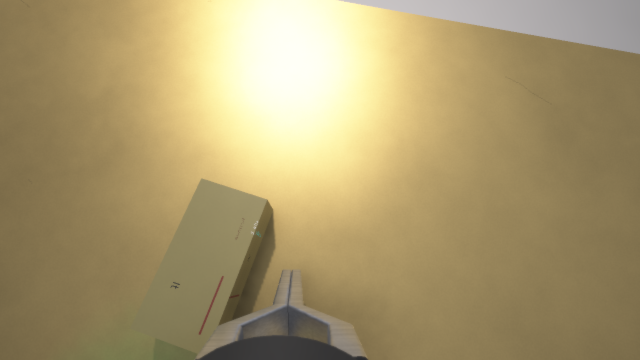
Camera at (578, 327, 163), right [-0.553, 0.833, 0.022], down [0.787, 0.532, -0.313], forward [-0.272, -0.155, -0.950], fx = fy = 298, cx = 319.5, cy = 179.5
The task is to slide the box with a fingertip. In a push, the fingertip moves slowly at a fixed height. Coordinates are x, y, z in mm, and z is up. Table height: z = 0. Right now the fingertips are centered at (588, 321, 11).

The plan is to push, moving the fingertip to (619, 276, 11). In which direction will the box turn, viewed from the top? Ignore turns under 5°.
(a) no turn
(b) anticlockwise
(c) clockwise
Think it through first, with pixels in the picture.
The push goes from (292, 289) to (175, 290).
In the picture, it goes mostly left.
The center of mass is at (211, 260).
The push's line passes below the center of mass.
Pushing left, below the center of mass, turns it clockwise.
Answer: c
